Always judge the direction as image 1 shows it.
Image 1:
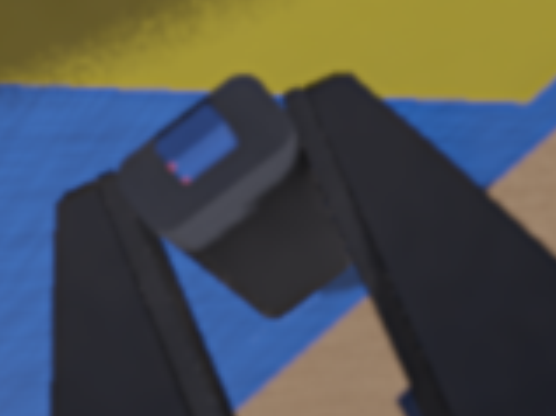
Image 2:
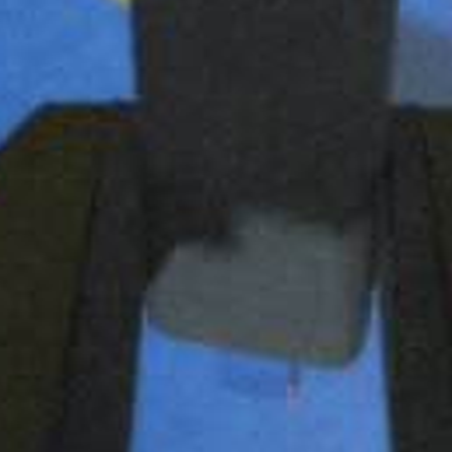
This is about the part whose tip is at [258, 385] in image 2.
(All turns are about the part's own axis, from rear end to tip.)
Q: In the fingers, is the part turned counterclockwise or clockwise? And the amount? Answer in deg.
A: 14° counterclockwise
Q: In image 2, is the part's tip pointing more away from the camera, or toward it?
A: away
